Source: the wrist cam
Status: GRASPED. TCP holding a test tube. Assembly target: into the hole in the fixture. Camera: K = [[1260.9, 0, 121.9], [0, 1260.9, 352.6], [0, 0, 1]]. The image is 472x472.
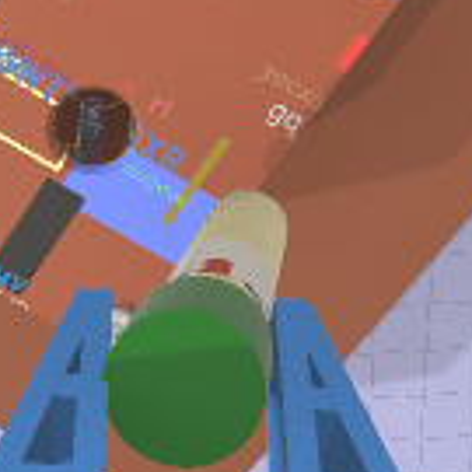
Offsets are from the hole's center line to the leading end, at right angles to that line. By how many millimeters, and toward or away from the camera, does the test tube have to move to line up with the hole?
13 mm toward the camera.
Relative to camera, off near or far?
Far
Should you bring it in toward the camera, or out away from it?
In toward the camera
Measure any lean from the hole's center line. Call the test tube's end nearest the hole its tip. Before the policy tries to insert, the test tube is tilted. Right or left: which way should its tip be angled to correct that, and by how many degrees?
Left, 8 degrees
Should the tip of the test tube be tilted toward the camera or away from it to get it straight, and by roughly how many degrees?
Toward the camera, 17°
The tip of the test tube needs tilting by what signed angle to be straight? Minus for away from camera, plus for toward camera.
+17°
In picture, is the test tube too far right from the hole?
Yes
